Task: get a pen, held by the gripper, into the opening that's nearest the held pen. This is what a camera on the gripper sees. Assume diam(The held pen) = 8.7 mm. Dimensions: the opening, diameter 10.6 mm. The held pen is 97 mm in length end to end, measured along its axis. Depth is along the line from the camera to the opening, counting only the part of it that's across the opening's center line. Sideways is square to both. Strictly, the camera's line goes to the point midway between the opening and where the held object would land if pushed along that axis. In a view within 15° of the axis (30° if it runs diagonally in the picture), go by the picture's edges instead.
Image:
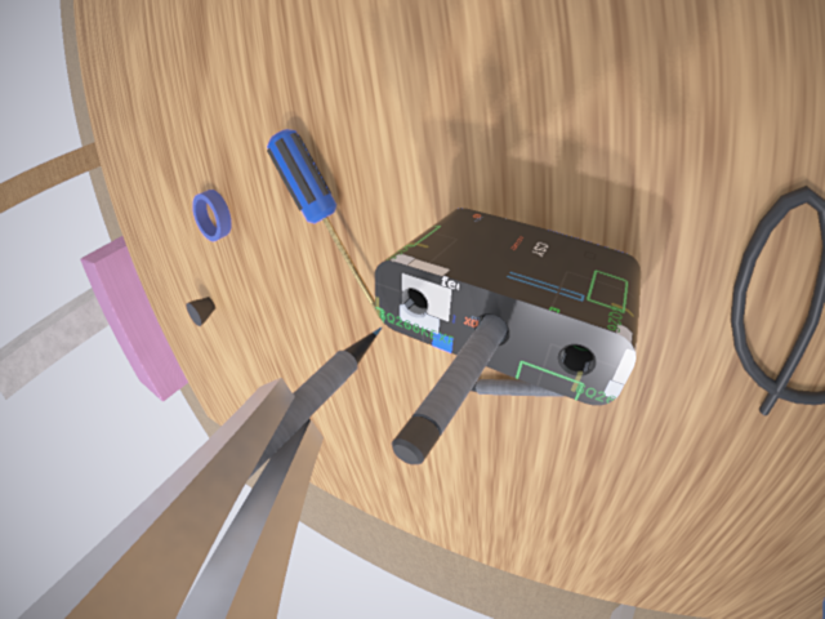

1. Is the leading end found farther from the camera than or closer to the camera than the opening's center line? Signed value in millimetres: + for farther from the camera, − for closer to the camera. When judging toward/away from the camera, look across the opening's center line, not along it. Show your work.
Leading end at (381, 327), opening at (413, 302)
Gap along the axis ≈ 6.3 mm
Pushed straight in, it lands at (391, 318)
Its miss has a component of 27.4 px farther from the camera
Scale that way ≈ 1.94 px/mm
Offset = 27.4 / 1.94 = 14.1 mm
Answer: +14.1
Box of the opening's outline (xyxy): [400, 288, 427, 315]
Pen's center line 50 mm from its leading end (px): (285, 420)
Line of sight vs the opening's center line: 44 deg
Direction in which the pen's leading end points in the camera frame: [0.50, -0.49, 0.72]
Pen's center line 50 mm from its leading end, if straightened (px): (284, 419)
